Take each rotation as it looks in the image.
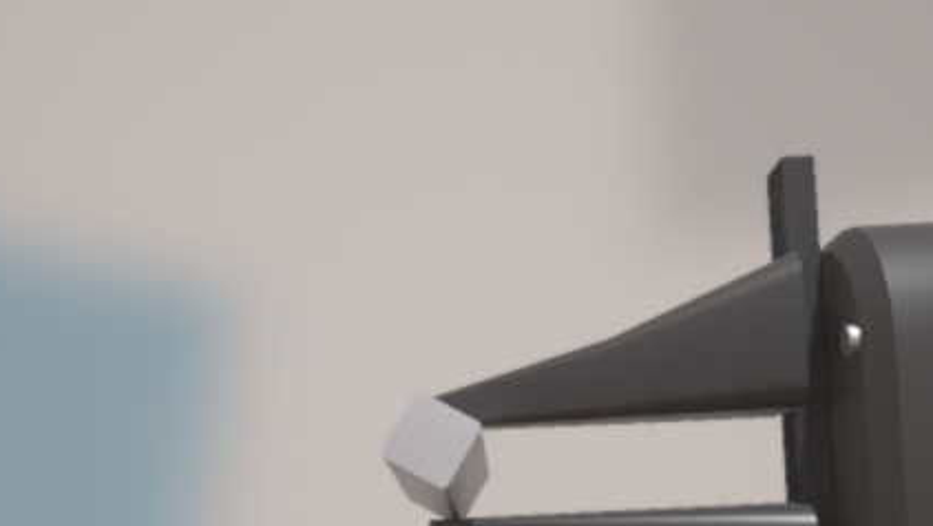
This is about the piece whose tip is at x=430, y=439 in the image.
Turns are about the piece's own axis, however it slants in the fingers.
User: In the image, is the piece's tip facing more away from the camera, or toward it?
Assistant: toward

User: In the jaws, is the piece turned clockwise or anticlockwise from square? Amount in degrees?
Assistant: clockwise, 31 degrees
